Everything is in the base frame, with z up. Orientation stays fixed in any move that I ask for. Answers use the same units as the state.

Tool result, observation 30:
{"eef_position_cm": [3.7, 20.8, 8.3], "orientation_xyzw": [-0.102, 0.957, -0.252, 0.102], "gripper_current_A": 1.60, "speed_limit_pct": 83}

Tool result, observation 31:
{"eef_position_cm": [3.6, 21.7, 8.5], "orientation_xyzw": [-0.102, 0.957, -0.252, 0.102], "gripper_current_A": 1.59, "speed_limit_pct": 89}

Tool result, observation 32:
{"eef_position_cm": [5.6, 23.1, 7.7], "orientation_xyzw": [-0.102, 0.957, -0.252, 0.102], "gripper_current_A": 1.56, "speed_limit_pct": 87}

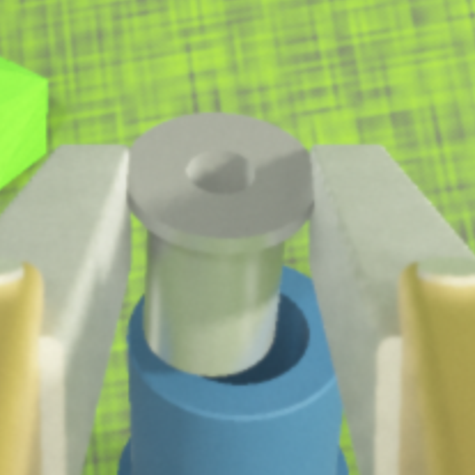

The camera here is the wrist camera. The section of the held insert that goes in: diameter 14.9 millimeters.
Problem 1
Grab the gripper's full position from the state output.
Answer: [5.6, 23.1, 7.7]

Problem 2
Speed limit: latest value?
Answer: 87%

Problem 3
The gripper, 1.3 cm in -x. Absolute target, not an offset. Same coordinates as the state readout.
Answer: [4.3, 23.1, 7.7]
